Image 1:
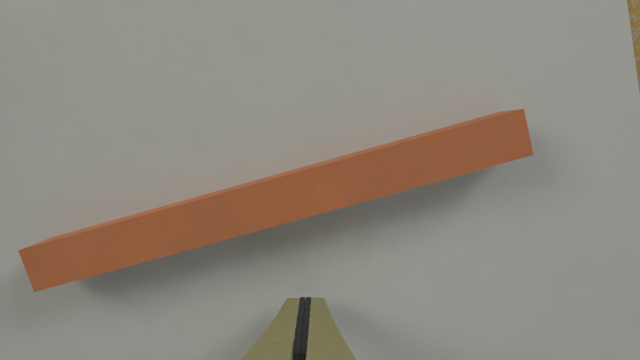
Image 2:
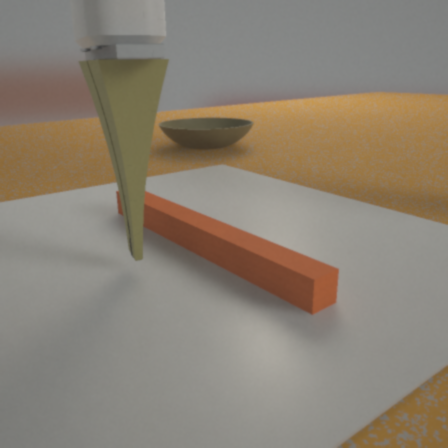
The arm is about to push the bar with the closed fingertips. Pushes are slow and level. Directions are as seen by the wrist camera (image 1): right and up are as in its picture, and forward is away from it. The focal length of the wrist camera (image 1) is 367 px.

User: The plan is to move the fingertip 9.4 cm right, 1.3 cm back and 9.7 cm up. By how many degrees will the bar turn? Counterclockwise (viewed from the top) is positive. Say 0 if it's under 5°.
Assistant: 12

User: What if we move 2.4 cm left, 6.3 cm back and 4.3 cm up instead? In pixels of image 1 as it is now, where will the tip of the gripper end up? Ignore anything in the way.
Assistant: [203, 217]
